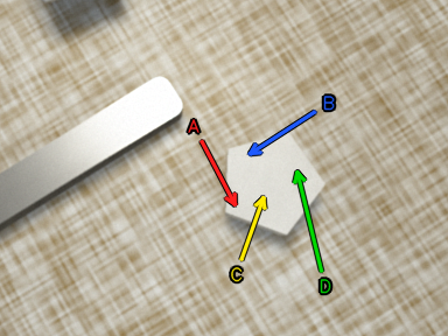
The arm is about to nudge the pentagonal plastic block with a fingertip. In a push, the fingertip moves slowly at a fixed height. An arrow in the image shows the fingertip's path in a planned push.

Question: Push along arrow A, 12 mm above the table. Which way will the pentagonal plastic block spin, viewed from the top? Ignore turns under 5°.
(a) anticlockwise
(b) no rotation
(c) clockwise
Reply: a
